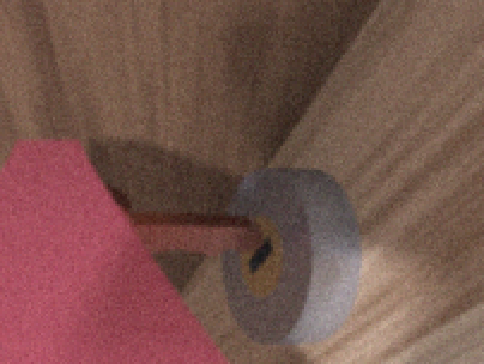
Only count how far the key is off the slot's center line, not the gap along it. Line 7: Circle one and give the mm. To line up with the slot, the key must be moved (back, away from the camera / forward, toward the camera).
Back, away from the camera, 4.4 mm

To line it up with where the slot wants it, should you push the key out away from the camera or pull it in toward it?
Push out

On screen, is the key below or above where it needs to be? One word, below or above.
above

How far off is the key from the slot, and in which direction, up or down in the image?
3.2 mm up

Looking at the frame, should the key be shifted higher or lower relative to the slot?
Lower

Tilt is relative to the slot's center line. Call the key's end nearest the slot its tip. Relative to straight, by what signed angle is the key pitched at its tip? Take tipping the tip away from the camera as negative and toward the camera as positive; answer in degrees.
+7°

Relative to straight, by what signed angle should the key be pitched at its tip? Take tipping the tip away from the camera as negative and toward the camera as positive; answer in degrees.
-7°

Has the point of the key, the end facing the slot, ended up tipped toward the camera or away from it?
Toward the camera
